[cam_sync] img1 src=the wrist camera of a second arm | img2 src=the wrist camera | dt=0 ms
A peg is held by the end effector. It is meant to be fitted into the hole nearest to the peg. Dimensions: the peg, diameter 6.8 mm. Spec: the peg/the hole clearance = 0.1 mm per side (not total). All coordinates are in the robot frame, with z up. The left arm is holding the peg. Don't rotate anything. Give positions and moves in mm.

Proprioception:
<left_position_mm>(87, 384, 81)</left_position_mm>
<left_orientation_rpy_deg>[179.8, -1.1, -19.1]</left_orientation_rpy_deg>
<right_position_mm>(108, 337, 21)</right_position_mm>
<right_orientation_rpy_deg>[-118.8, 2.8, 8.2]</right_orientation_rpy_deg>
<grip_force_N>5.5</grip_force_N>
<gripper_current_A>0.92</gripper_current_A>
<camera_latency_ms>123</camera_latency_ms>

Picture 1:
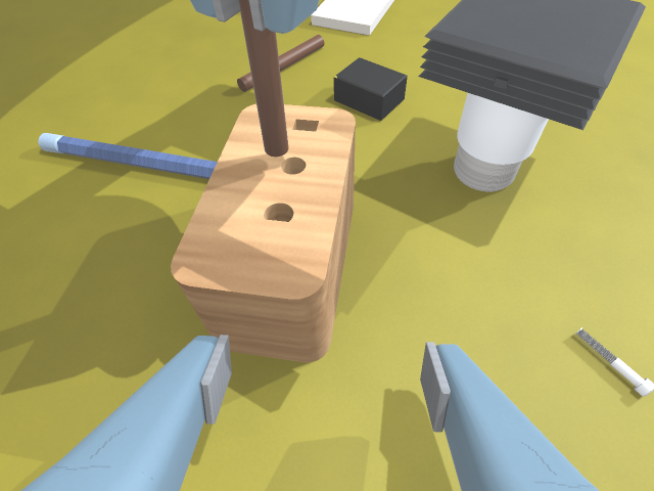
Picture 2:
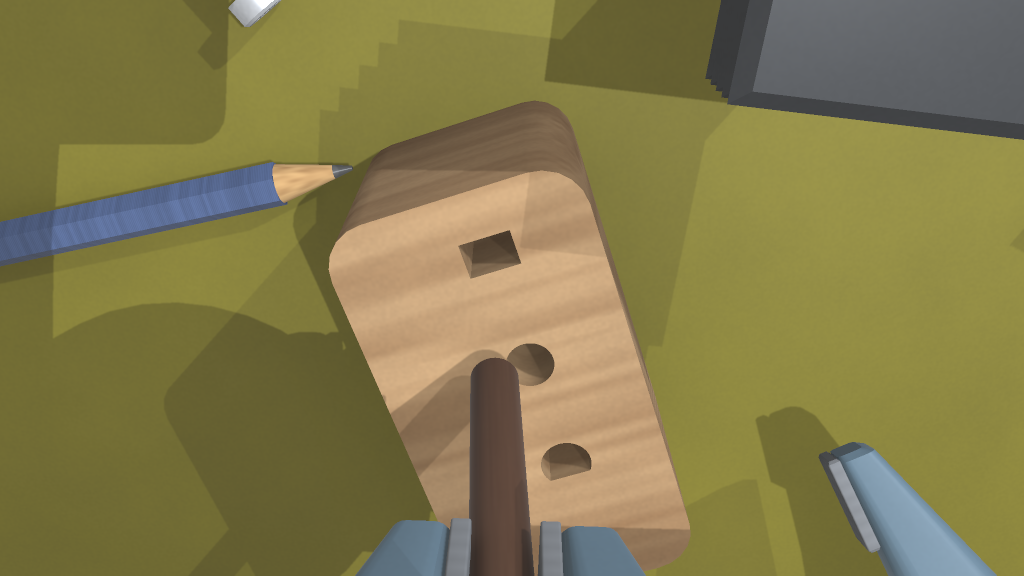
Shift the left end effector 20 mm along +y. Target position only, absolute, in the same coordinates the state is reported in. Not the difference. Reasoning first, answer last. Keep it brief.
Now at (87, 384, 81)
Move by (0, 20, 0)
x: 87 + 0 = 87
y: 384 + 20 = 404
z: 81 + 0 = 81
Final answer: (87, 404, 81)
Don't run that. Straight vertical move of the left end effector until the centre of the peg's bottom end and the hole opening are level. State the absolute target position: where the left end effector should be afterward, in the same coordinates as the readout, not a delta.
(87, 384, 77)
